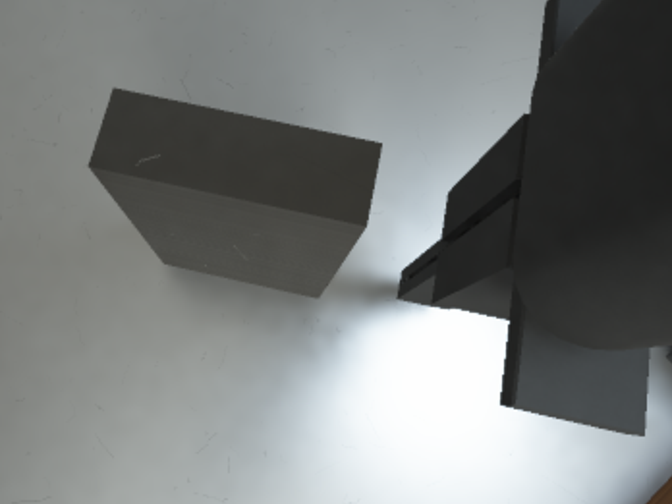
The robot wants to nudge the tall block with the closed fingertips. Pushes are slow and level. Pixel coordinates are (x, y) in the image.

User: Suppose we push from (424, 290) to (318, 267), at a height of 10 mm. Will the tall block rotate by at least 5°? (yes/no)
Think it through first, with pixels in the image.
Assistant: In the image, it goes mostly left.
The center of mass is at (242, 220). Projected to the push's height, it's at (245, 251).
The push's line passes through the center of mass.
Pushing left, through the center of mass, slides it with almost no turn.
Answer: no
